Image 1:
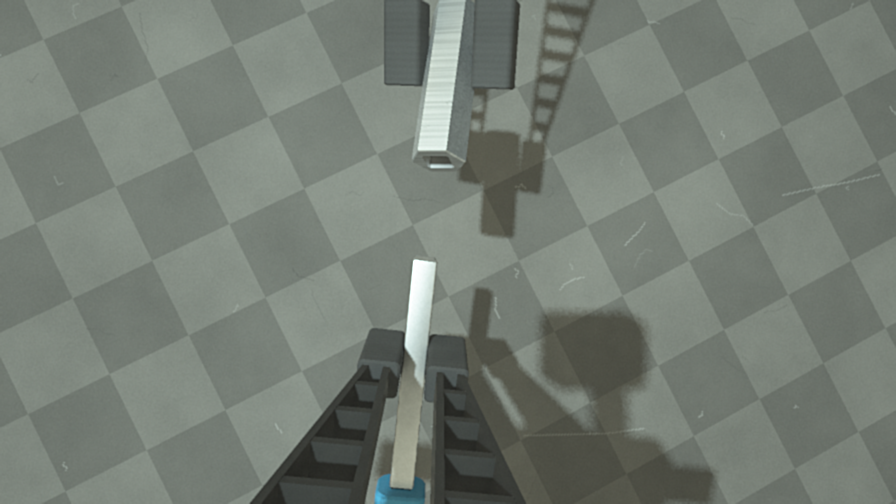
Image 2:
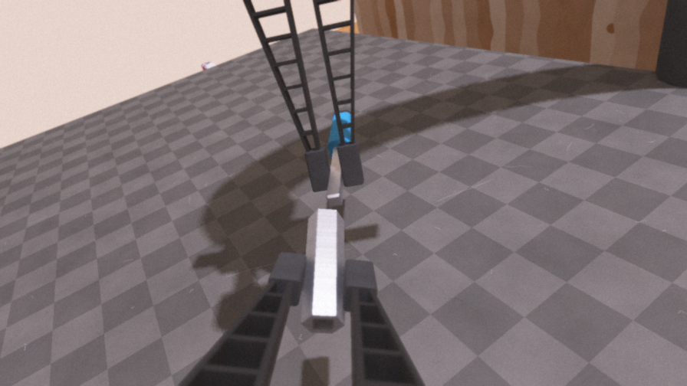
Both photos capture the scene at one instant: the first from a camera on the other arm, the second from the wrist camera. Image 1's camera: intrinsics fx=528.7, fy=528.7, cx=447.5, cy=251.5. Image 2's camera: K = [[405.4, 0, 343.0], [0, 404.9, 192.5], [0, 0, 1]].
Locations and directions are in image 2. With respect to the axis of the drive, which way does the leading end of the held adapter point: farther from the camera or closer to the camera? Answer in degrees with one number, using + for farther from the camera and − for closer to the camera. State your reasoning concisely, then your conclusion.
Leading end at (326, 219)
30 mm back along its center line: (324, 285)
If it were straight, that would be at (319, 266)
The difference has a component of 20.7 px farther from the camera
At about 2.33 px/mm, that's 20.7 / 2.33 = 8.9 mm
Its tail end leans asin(8.9 / 30) = 17° that way, so its leading end points closer to the camera
Answer: -17

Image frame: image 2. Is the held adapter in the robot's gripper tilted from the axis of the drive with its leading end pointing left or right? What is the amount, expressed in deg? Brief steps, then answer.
Leading end at (326, 219)
30 mm back along its center line: (324, 285)
If it were straight, that would be at (319, 266)
The difference has a component of 6.5 px right
At about 2.97 px/mm, that's 6.5 / 2.97 = 2.2 mm
Its tail end leans asin(2.2 / 30) = 4° that way, so its leading end points left
Answer: left, 4 degrees

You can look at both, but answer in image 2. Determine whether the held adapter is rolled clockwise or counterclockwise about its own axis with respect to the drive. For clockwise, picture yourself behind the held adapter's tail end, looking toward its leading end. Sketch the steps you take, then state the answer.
Across its leading end, its midline runs from (309, 218) to (343, 220)
Matched to the drive, that would run from (310, 221) to (342, 216)
So it's rolled about 17° clockwise
Answer: clockwise

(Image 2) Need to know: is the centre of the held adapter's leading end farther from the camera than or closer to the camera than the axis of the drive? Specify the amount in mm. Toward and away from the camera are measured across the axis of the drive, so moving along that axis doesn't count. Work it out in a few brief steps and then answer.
Image 2: leading end at (326, 219), drive at (334, 201)
Image 1: leading end at (438, 162), drive at (425, 256)
Let g be the gap along the axis, d the offset away from image 2's camera, and s the offset to the right in image 2
s ≈ -2.4 mm
In image 2 it looks 7.2 mm out along the axis: 0.49 g + 0.87 d + 0.01 s = 7.2
In image 1 it looks 23.9 mm out along the axis: 1.0 g + 0.06 d + 0.02 s = 23.9
Solving: g = 24.3 mm, d = -5.4 mm
Answer: closer, 5.4 mm
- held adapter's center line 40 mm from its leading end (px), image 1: (456, 26)
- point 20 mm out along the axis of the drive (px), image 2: (331, 225)
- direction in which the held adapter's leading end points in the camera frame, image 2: [-0.01, -0.71, 0.70]
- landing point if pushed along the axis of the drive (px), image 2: (330, 190)
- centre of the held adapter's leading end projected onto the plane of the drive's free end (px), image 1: (427, 258)

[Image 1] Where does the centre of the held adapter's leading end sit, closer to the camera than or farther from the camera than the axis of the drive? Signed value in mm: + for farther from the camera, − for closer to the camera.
-5.8

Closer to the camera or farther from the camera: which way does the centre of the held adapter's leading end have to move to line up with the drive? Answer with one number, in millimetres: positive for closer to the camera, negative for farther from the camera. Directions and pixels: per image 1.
-5.8
